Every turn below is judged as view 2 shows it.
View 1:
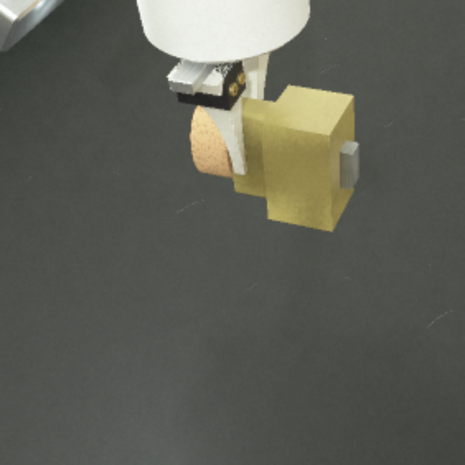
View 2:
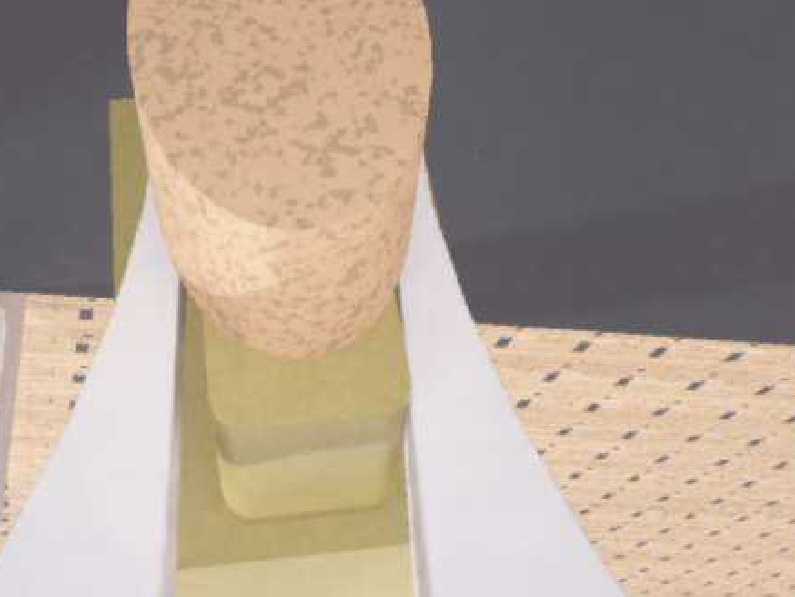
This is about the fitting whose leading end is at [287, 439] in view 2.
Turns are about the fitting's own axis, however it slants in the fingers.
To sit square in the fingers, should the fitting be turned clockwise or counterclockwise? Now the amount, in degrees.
6° clockwise
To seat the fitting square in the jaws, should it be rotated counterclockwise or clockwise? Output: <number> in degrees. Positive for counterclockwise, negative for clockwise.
-6
